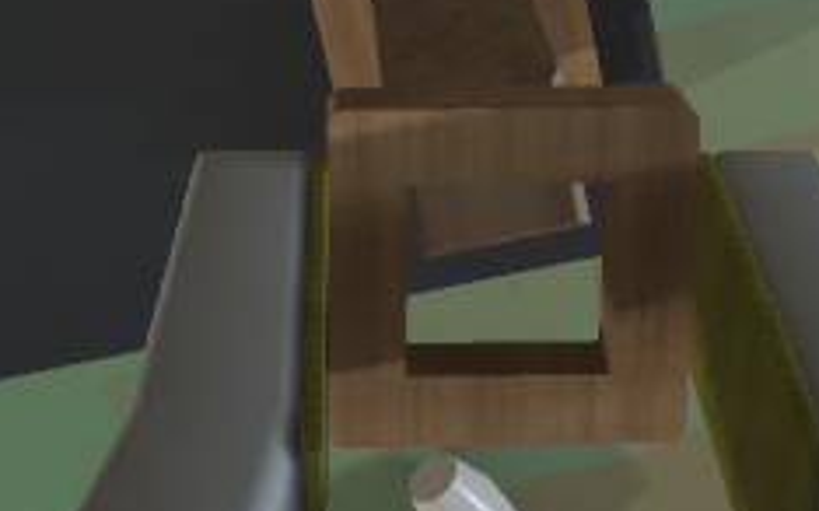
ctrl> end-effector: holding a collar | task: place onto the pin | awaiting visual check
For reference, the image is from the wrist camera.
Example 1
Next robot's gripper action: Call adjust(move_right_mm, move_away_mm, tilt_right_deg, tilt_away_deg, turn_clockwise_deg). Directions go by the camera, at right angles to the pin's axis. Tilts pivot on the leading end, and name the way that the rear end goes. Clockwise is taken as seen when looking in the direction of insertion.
adjust(0.5, -4.3, -1, 2, -13)

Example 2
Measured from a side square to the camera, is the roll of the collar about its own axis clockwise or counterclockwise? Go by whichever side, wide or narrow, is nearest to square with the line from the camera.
clockwise
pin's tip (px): (489, 170)
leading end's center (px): (502, 250)
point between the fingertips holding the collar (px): (505, 239)
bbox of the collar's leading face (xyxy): [326, 82, 684, 411]
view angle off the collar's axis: 29°
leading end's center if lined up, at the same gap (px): (497, 202)
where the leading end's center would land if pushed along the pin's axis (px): (494, 216)
